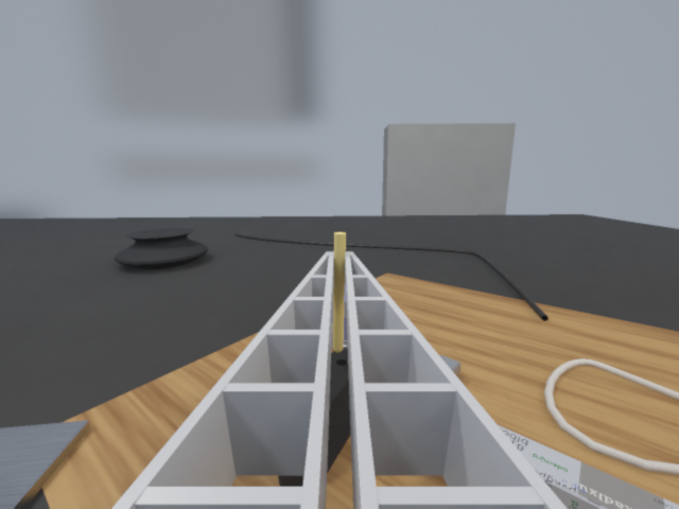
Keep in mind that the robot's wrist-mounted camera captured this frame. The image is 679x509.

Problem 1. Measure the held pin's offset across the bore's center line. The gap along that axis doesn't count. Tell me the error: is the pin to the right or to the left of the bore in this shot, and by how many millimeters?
To the left, 2 millimeters

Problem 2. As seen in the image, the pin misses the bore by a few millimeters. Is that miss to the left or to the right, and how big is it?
To the left, 2 mm

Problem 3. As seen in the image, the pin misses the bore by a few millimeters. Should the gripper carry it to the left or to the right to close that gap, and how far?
To the right, 2 mm

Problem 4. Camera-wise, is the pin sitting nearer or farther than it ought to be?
nearer

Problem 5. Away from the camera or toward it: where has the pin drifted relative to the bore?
Toward it

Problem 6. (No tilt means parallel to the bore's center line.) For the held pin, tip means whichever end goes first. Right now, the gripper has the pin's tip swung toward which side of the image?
Left
